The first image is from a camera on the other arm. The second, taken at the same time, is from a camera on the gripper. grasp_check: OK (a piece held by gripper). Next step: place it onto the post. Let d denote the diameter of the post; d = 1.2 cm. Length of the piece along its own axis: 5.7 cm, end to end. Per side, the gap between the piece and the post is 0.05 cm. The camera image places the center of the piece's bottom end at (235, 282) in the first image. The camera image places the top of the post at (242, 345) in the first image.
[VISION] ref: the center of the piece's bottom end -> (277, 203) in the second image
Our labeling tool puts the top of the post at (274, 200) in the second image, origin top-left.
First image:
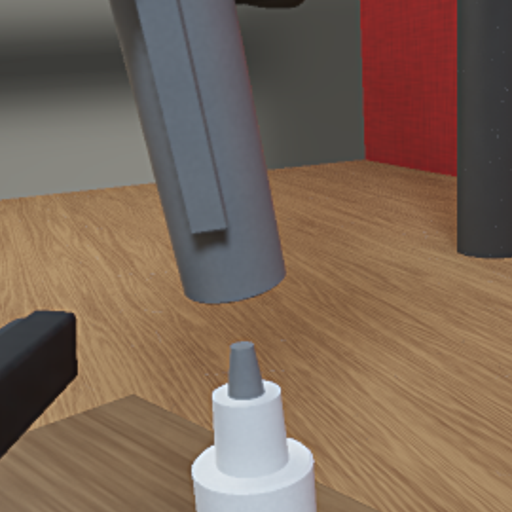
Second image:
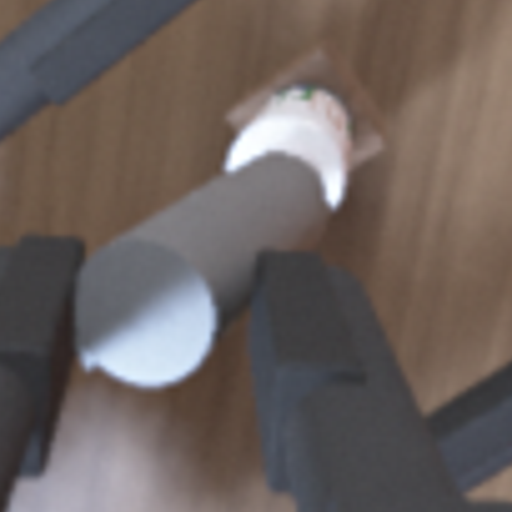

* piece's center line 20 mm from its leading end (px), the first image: (206, 152)
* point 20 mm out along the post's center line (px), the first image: (230, 215)
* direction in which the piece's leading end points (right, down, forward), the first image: [0.16, 0.88, 0.45]
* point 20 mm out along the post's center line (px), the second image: (260, 230)
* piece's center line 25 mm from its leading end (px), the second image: (228, 243)
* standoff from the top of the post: 9 mm
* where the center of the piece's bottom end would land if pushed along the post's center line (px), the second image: (283, 190)
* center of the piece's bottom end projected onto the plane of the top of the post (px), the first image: (240, 341)

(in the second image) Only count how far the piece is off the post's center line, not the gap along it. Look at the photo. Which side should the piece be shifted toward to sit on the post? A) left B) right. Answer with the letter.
A

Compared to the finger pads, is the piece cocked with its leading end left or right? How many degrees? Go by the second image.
18° right

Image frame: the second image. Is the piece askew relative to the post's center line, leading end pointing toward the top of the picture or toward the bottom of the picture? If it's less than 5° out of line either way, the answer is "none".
none

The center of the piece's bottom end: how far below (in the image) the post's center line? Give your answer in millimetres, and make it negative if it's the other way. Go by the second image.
-2

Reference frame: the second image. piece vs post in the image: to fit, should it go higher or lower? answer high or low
low

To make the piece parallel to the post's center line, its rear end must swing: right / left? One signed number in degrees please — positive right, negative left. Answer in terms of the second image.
9

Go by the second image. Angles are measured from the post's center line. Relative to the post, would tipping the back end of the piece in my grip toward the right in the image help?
Yes

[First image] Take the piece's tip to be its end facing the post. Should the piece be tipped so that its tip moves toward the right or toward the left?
Its tip should move toward the left.

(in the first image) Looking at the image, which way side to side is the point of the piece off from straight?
Right
